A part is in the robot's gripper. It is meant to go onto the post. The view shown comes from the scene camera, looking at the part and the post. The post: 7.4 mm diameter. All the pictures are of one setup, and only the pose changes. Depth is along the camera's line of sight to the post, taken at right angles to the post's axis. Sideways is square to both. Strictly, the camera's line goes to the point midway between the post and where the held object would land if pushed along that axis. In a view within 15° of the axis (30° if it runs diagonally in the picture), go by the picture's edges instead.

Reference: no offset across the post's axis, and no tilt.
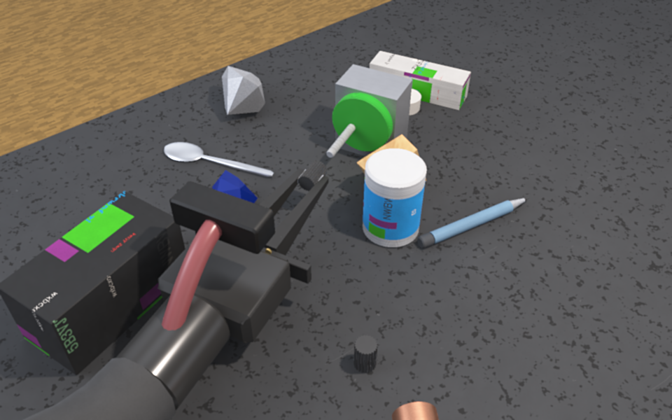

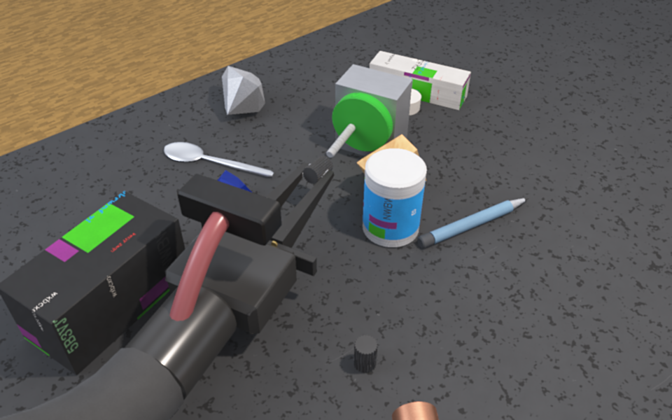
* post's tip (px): (329, 154)
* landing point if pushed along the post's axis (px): (331, 155)
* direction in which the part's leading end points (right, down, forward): [0.54, -0.49, 0.68]

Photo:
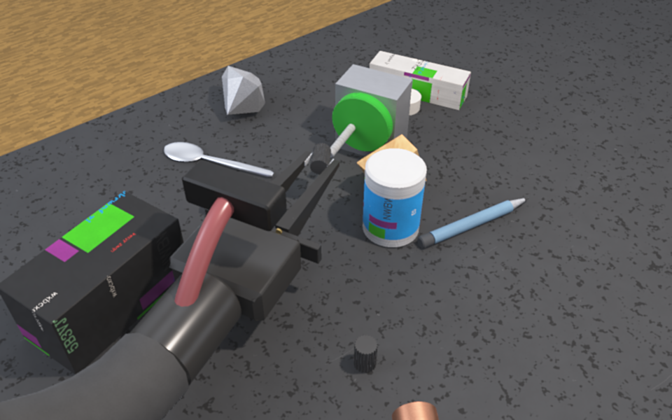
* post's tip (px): (329, 154)
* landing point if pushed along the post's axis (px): (325, 145)
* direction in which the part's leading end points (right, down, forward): [0.11, -0.70, 0.71]

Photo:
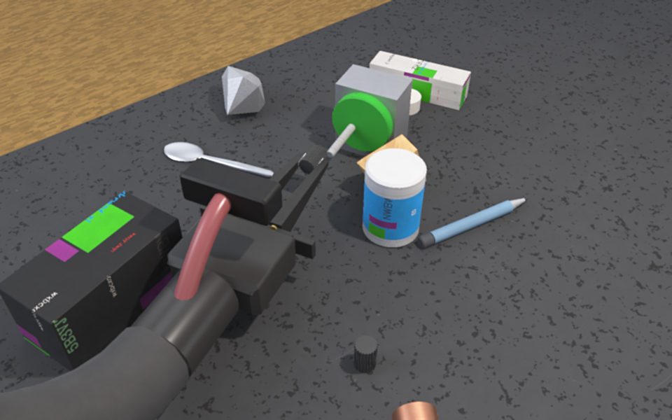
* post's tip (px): (329, 154)
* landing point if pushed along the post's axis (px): (319, 151)
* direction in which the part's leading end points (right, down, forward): [0.48, -0.63, 0.62]

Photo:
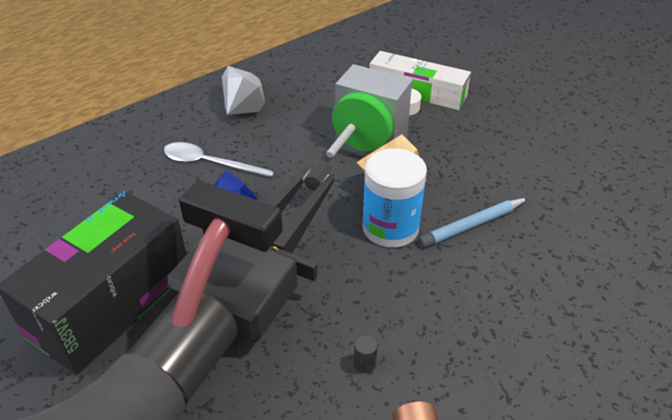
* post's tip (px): (329, 154)
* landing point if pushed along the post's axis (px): (329, 158)
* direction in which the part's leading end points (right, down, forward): [0.35, -0.67, 0.66]
